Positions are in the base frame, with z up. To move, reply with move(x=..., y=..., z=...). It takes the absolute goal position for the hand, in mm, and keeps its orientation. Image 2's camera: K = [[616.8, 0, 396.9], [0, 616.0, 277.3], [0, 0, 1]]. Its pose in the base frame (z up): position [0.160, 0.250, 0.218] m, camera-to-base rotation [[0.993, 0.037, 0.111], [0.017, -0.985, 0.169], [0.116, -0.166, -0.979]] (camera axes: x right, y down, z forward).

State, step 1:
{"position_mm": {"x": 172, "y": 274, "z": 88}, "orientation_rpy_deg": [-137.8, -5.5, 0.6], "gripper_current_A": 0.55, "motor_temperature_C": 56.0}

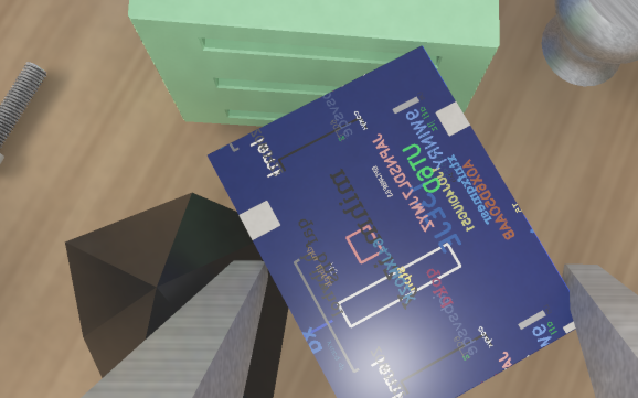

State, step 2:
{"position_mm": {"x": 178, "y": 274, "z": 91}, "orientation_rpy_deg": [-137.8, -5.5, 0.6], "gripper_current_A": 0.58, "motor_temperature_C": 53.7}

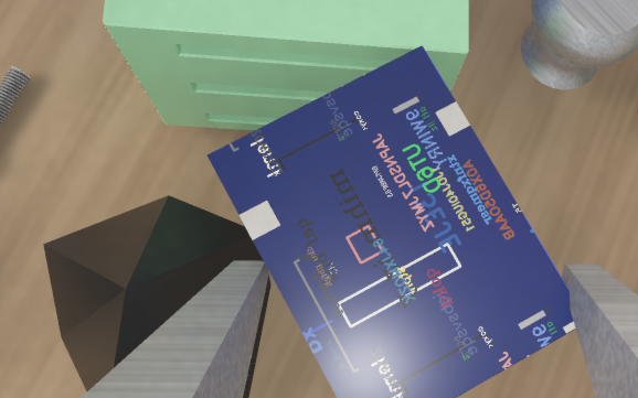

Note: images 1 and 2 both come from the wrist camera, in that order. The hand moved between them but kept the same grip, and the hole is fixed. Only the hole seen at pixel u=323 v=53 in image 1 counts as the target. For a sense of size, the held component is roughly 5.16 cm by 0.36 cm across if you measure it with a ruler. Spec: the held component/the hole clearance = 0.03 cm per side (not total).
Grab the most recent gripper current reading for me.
0.58 A
